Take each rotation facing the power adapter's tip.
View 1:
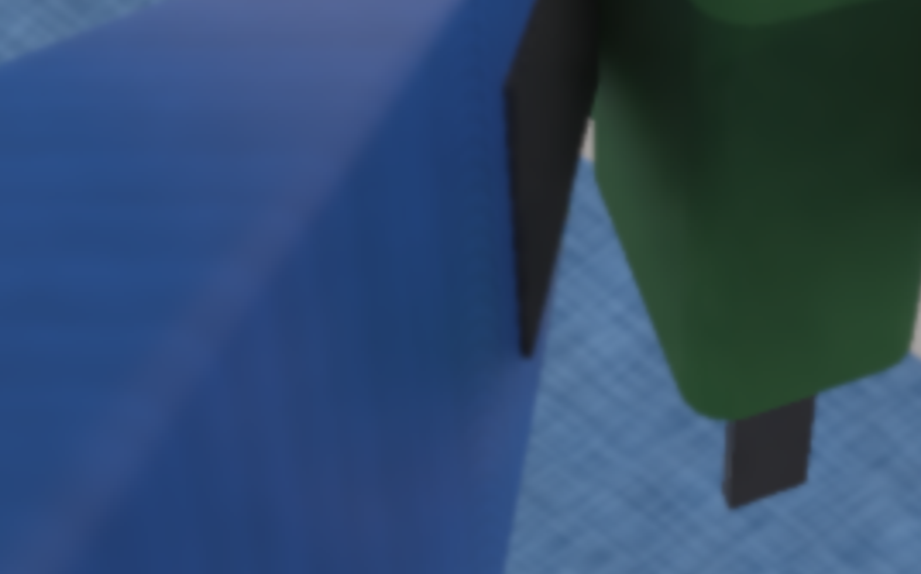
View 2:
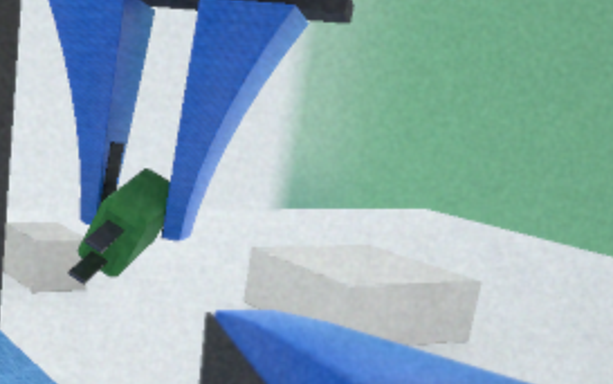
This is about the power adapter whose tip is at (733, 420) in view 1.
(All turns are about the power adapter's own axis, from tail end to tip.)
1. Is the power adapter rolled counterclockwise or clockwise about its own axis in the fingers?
clockwise

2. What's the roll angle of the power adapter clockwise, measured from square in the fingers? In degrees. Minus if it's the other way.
22

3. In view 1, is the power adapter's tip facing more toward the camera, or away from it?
away
